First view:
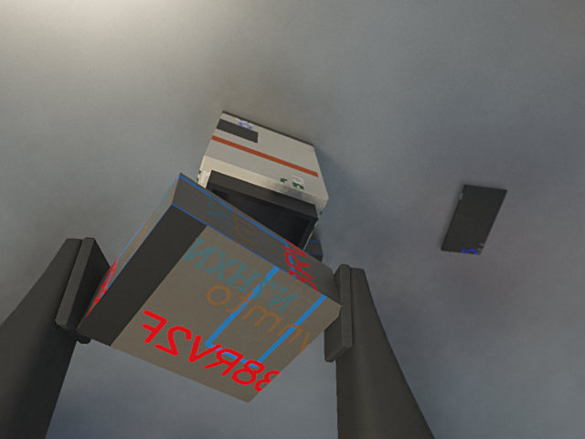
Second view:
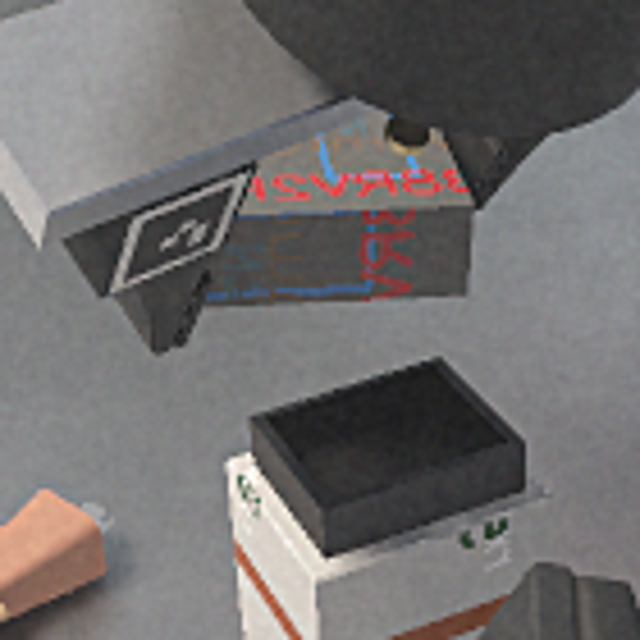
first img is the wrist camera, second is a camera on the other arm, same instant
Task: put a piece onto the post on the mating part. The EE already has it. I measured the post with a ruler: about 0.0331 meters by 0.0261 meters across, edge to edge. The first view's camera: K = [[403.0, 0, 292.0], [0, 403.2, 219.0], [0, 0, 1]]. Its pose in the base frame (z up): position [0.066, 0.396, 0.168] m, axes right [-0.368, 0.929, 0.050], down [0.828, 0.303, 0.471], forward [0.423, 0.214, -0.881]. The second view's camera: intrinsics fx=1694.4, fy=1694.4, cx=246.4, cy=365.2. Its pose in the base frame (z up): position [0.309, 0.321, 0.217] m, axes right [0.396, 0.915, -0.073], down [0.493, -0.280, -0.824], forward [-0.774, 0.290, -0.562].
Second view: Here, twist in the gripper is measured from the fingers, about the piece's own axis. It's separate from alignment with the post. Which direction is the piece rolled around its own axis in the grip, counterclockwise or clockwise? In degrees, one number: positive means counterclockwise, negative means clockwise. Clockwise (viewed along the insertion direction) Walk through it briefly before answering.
Across its leading end, its midline runs from [170, 254] to [445, 242]
Square in the fingers, that would run from [194, 288] to [413, 212]
So it's rolled about 31° clockwise
Answer: -31
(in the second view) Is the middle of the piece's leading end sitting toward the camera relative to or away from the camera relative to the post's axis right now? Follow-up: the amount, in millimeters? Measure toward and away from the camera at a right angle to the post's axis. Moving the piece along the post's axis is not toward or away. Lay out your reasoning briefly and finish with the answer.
The second view: leading end at [308, 248], post at [384, 429]
The first view: leading end at [218, 276], post at [249, 237]
Let g be the gap along the axis, d the offset away from the second view's camera, and s the offset to the right in the second view
s ≈ -9.8 mm
In the second view it looks 25.9 mm out along the axis: 0.8 g + 0.6 d + 0.01 s = 25.9
In the first view it looks 8.9 mm out along the axis: 0.51 g - 0.66 d + 0.54 s = 8.9
Solving: g = 30.8 mm, d = 2.3 mm
Answer: 2.3 mm away
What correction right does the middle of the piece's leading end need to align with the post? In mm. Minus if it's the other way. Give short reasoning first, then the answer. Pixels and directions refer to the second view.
Leading end at [308, 248], post at [384, 429]
Gap along the axis ≈ 30.7 mm
Pushed straight on, it lands at [319, 423]
Its miss has a component of 64.8 px left
Scale that way ≈ 6.65 px/mm
Offset = 64.8 / 6.65 = 9.7 mm
Answer: 9.7
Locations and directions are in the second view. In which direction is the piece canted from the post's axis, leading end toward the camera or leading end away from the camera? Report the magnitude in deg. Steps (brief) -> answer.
Leading end at [308, 248]
10 mm back along its center line: [309, 184]
If it were straight, that would be at [304, 186]
The difference has a component of 1.8 px away from the camera
At about 3.46 px/mm, that's 1.8 / 3.46 = 0.5 mm
Its rear end leans asin(0.5 / 10) = 3° that way, so its leading end points toward the camera
Answer: 3° toward
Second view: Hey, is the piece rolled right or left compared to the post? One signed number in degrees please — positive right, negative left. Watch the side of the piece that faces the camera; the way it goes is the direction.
-18
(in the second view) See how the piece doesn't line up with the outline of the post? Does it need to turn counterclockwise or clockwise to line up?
counterclockwise
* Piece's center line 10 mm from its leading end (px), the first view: [216, 307]
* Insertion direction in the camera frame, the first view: [-0.05, -0.47, 0.88]
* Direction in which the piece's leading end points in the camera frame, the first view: [-0.13, -0.48, 0.87]
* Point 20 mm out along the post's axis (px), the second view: [380, 317]
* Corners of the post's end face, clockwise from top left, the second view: [249, 416], [439, 356], [525, 443], [322, 512]
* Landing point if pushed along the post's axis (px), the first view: [230, 212]
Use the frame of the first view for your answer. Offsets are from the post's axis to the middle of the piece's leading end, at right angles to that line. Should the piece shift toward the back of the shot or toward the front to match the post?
Toward the back
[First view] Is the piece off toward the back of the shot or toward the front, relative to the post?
Toward the front
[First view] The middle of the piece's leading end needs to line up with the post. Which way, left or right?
Right
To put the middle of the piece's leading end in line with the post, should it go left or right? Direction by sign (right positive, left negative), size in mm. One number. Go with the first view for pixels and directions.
6.5
